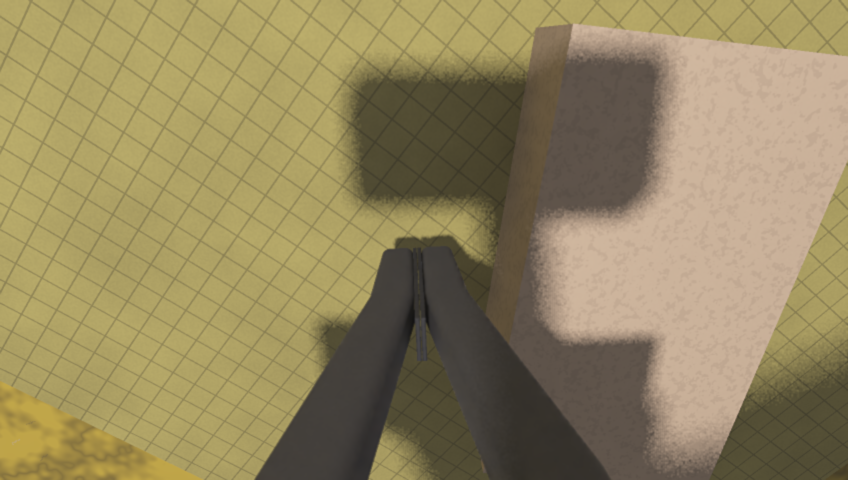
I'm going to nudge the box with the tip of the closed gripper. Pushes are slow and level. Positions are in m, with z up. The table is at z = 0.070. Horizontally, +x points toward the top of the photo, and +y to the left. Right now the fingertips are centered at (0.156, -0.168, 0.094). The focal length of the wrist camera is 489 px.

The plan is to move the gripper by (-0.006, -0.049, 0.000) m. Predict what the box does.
It slides along with almost no turn.

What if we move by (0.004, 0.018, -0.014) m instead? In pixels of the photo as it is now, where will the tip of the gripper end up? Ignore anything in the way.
(360, 236)

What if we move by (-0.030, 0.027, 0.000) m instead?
(332, 353)

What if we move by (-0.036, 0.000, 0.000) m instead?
(418, 366)

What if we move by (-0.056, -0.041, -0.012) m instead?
(530, 388)
